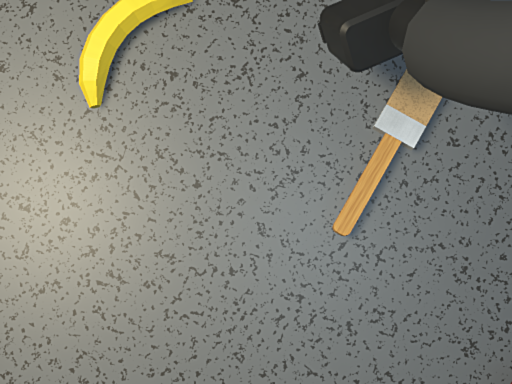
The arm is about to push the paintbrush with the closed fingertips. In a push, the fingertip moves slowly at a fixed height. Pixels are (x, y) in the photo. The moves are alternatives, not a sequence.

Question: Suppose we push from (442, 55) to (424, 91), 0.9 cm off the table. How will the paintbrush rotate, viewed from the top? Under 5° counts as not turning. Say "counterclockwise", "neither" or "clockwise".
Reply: neither

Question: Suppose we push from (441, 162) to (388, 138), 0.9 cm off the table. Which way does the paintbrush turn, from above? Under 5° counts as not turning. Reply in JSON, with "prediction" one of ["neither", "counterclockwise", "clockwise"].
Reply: {"prediction": "neither"}

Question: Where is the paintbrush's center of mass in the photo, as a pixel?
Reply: (391, 140)

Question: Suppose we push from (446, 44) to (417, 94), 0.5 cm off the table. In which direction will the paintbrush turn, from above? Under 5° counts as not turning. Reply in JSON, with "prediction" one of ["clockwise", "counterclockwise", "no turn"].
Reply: {"prediction": "no turn"}

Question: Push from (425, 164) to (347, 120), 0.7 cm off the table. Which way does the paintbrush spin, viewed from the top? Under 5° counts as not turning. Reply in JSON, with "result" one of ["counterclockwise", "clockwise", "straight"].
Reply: {"result": "clockwise"}

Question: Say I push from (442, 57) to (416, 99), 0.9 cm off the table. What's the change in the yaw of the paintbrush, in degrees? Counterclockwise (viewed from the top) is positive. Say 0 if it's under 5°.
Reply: 0

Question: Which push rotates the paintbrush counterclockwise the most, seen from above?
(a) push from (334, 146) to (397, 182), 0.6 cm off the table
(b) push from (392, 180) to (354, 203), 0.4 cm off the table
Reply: (a)
